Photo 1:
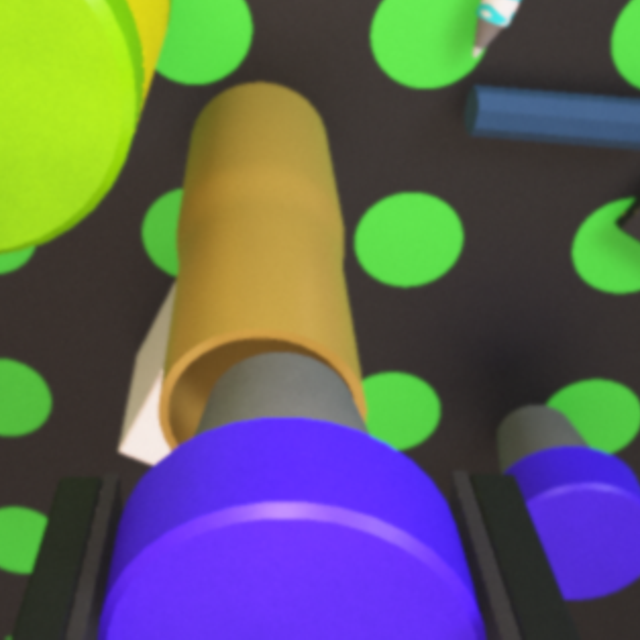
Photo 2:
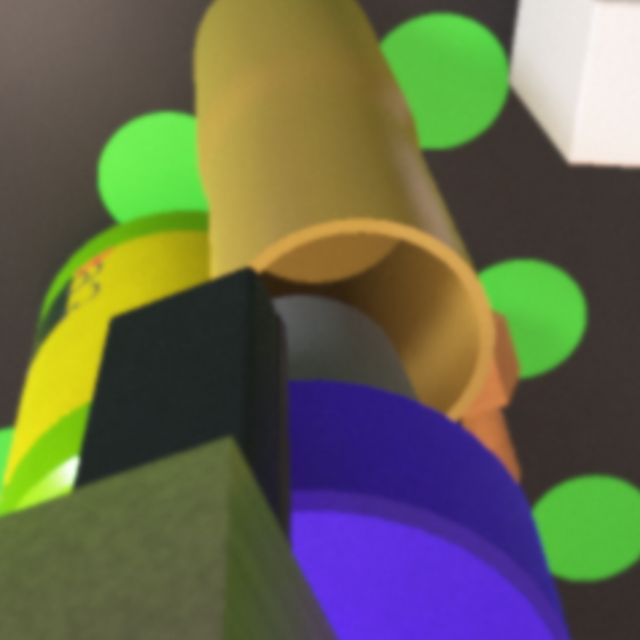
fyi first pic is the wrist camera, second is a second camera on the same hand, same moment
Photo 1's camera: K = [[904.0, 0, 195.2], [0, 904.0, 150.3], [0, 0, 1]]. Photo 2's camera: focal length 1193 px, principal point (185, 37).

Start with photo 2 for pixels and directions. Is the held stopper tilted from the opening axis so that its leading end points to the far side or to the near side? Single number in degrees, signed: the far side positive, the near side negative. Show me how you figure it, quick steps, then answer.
Leading end at (302, 382)
20 mm back along its center line: (308, 511)
If it were straight, that would be at (322, 506)
The difference has a component of 3.0 px to the far side
At about 8.93 px/mm, that's 3.0 / 8.93 = 0.3 mm
Its rear end leans asin(0.3 / 20) = 1° that way, so its leading end points to the near side
Final answer: -1

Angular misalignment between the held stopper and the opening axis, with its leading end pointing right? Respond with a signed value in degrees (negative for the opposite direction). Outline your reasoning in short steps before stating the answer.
Leading end at (302, 382)
20 mm back along its center line: (308, 511)
If it were straight, that would be at (322, 506)
The difference has a component of 14.5 px left
At about 10.73 px/mm, that's 14.5 / 10.73 = 1.4 mm
Its rear end leans asin(1.4 / 20) = 4° that way, so its leading end points right
Final answer: 4

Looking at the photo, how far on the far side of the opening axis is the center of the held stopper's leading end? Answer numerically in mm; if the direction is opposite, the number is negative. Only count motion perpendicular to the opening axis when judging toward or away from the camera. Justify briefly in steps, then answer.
Photo 2: leading end at (302, 382), opening at (354, 345)
Photo 1: leading end at (280, 417), opening at (261, 415)
Let g be the gap along the axis, d the offset away from photo 2's camera, and s the offset to the right in photo 2
s ≈ -6.4 mm
In photo 2 it looks 2.6 mm out along the axis: 0.54 g + 0.84 d + 0.03 s = 2.6
In photo 1 it looks 0.2 mm out along the axis: 0.64 g - 0.15 d + 0.75 s = 0.2
Solving: g = 7.5 mm, d = -1.5 mm
Final answer: -1.5

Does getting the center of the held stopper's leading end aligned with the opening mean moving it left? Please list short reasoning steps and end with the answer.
Leading end at (302, 382), opening at (354, 345)
Gap along the axis ≈ 7.5 mm
Pushed straight in, it lands at (296, 344)
Its miss has a component of 56.0 px left
Scale that way ≈ 8.71 px/mm
Offset = 56.0 / 8.71 = 6.4 mm
Final answer: no

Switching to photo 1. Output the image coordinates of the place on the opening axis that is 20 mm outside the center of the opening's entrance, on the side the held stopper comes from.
(262, 514)

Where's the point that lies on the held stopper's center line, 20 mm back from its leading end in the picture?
(284, 516)

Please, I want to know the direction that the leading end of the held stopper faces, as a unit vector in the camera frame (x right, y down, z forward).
[0.07, -0.33, 0.94]

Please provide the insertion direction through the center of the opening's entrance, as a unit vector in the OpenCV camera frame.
[0.06, -0.40, 0.92]

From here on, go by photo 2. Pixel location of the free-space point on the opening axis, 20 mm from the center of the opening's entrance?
(380, 456)

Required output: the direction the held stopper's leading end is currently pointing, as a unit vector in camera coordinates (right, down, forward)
[0.07, -0.33, 0.94]

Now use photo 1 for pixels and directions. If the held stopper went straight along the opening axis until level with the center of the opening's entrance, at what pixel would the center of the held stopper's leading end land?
(279, 384)

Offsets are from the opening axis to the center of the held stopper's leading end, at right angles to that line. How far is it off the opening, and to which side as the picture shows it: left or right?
2.8 mm to the right
